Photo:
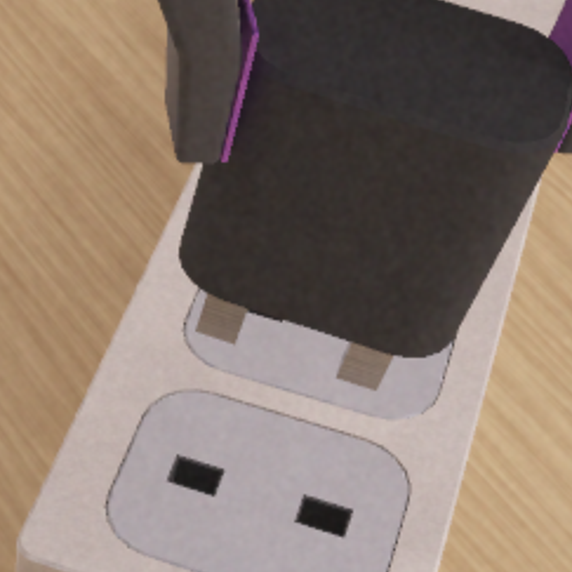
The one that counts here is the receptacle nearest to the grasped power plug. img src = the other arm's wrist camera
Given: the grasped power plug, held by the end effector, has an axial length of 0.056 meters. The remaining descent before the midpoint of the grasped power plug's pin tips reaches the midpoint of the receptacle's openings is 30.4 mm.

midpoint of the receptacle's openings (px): x=259, y=495
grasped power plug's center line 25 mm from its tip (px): x=335, y=235
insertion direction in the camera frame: [-0.02, 0.59, 0.81]
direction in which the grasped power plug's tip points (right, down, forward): [-0.11, 0.56, 0.82]
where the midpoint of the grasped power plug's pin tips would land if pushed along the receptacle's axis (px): x=255, y=476
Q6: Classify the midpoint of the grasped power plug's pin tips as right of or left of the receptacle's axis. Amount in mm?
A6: 1.4 mm left
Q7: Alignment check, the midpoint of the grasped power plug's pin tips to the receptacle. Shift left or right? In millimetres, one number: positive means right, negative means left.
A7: 1.4
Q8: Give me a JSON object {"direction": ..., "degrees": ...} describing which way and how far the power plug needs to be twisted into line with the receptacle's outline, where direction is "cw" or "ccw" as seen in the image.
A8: {"direction": "cw", "degrees": 3}
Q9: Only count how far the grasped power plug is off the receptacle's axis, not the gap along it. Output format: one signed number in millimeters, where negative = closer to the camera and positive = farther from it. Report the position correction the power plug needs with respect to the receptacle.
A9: -3.6
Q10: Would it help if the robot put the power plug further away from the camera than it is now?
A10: No
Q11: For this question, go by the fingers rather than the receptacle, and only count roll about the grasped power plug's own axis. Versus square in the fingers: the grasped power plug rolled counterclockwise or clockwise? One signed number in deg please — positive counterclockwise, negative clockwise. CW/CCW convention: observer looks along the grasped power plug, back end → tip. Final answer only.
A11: -24
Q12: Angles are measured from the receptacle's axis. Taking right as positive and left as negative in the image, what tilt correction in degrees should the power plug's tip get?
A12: 5°
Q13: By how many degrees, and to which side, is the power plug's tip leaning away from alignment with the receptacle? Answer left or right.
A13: 5 degrees, left
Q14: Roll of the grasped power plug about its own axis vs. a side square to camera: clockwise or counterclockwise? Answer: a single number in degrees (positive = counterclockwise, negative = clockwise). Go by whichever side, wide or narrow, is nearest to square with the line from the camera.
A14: 4
